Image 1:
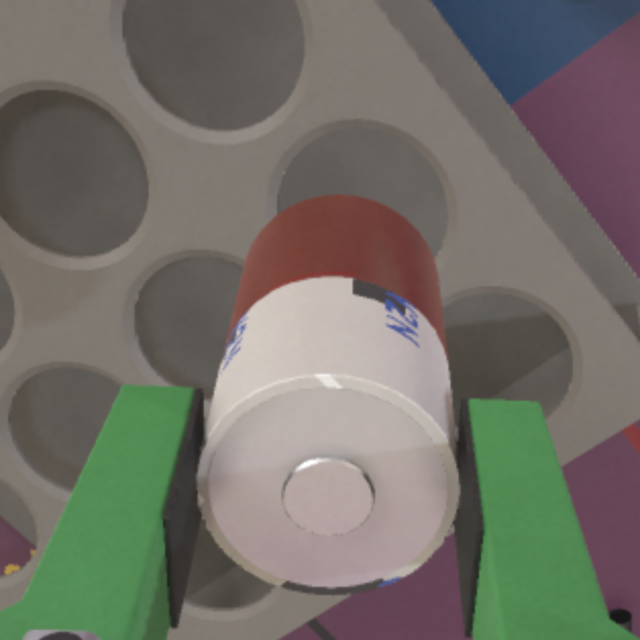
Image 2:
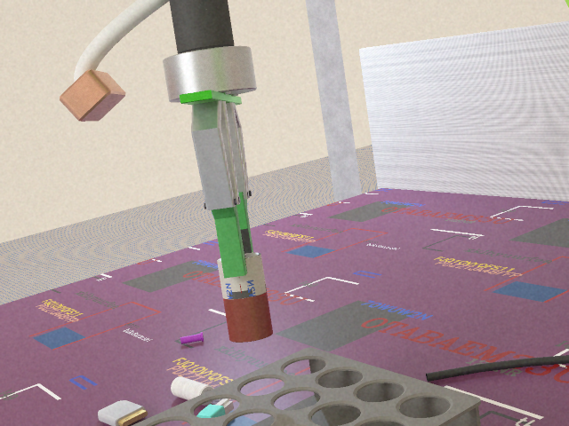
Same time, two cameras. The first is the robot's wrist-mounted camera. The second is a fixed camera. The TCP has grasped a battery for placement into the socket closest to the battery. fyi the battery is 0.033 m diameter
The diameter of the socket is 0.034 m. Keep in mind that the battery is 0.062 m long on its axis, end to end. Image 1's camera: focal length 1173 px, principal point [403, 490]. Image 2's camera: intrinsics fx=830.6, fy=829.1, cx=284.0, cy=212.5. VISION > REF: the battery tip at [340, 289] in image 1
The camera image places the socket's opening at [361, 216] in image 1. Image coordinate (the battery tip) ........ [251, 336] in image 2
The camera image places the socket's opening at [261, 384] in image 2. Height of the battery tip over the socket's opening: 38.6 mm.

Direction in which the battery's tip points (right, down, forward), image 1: [-0.02, -0.56, 0.83]

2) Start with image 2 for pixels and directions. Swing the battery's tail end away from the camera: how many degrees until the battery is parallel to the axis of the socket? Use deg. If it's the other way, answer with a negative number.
-6.4
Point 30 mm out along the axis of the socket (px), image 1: [340, 278]
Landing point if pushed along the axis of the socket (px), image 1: [368, 208]

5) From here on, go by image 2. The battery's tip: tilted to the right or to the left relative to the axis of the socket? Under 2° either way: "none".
none
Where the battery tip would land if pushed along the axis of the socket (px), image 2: [259, 384]

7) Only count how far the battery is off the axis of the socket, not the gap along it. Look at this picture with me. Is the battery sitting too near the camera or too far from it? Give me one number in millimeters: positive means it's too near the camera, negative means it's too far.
-1.6 mm

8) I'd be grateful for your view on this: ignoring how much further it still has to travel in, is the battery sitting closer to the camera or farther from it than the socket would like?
farther
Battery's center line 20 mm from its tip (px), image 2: [247, 310]
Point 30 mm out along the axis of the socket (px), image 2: [255, 347]
